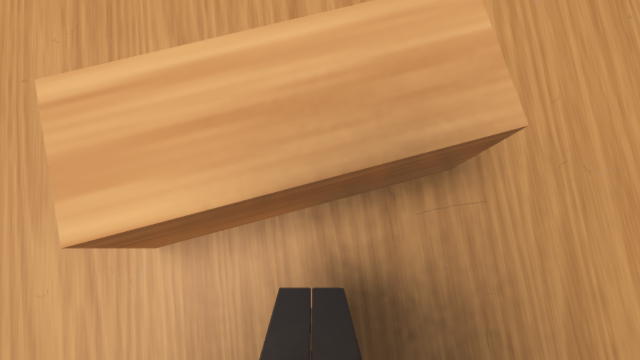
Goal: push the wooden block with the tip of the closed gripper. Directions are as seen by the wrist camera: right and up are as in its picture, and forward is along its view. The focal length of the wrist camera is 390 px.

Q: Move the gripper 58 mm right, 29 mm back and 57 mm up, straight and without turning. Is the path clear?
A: Yes.
